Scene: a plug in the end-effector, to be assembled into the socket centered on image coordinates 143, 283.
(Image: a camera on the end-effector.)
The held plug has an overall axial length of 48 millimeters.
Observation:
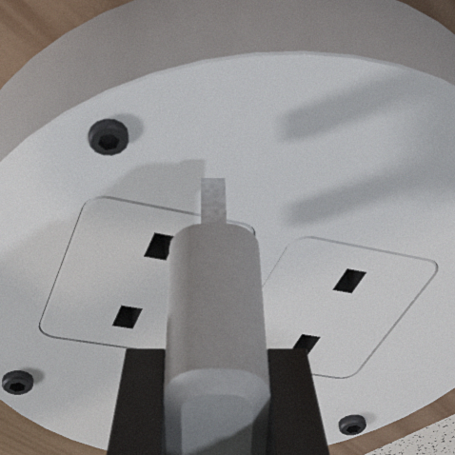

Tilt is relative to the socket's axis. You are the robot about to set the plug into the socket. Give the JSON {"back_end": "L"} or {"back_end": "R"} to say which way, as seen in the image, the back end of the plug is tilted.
{"back_end": "L"}
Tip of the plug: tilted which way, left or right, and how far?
5° to the right
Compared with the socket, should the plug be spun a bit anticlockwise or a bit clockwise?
clockwise
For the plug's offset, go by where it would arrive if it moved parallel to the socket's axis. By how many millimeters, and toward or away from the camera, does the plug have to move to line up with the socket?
21 mm away from the camera.
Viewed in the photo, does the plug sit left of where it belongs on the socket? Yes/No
No
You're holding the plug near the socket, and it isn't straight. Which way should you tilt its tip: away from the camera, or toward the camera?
toward
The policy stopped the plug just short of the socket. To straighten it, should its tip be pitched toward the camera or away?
Its tip should be pitched toward the camera.
